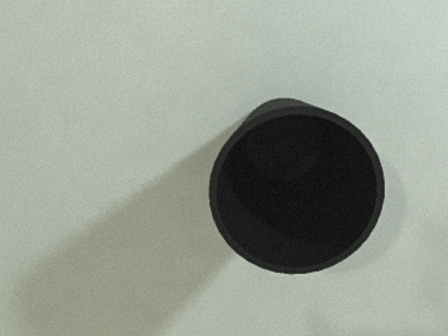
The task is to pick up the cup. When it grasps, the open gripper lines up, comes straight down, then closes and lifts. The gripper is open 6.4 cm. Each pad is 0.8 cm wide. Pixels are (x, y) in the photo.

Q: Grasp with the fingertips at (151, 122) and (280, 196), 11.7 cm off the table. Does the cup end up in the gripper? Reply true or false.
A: false
